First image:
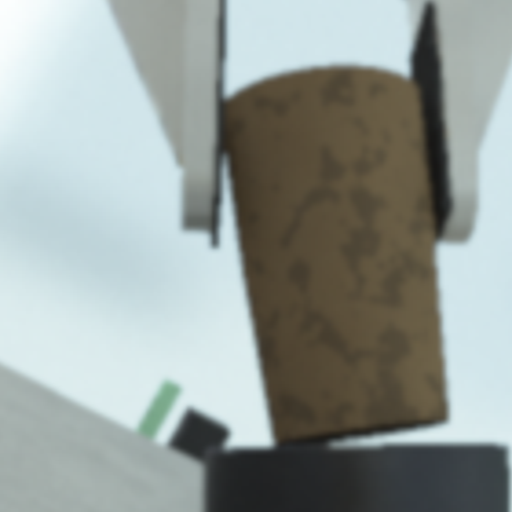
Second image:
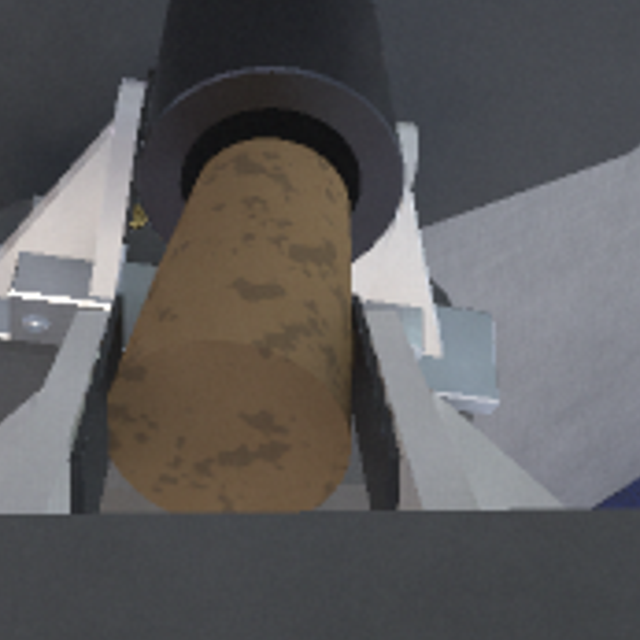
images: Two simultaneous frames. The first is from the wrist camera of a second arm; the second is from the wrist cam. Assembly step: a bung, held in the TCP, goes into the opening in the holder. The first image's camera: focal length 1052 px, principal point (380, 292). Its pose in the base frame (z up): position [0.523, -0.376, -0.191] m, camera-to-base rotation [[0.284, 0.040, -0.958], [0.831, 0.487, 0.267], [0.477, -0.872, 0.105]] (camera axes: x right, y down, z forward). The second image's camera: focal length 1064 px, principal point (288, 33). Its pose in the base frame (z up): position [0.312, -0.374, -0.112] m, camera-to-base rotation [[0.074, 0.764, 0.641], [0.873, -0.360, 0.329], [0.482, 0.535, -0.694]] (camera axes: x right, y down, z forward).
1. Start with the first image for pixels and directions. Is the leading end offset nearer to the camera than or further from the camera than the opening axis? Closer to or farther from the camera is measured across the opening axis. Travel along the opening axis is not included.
nearer

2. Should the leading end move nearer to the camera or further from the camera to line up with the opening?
further

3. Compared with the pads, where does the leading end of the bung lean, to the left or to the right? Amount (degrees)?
right, 8 degrees

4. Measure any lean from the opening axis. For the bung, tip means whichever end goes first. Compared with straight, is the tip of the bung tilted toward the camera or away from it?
The tip is tilted 2° toward the camera.

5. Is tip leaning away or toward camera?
toward

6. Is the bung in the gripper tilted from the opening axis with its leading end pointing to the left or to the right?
right

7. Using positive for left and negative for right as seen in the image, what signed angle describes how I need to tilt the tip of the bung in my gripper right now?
7°

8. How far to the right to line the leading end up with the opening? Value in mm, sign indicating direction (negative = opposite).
-0.5
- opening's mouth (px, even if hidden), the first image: (357, 446)
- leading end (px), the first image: (362, 433)
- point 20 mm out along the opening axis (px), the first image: (355, 269)
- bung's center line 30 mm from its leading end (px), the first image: (327, 172)
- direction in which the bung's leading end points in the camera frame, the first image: [0.13, 0.97, -0.20]
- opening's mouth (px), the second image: (270, 184)
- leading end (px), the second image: (271, 206)
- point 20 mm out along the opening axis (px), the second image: (270, 295)
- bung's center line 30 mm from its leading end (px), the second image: (237, 377)
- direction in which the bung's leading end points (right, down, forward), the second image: [0.10, -0.42, 0.90]
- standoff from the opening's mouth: 1.4 mm
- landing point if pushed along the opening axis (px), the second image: (271, 199)
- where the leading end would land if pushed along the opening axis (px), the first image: (362, 446)
